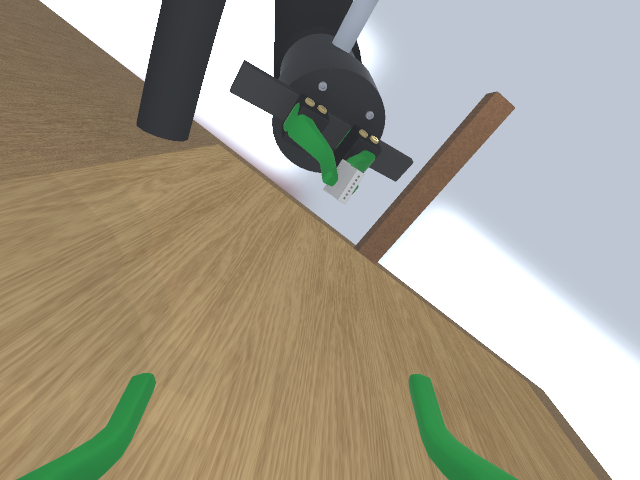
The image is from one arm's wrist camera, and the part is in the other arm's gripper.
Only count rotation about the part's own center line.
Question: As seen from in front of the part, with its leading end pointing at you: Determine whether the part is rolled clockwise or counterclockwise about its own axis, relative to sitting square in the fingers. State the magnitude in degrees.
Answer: clockwise, 5 degrees
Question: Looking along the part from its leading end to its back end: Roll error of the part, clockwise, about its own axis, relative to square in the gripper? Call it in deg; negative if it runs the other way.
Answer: 5
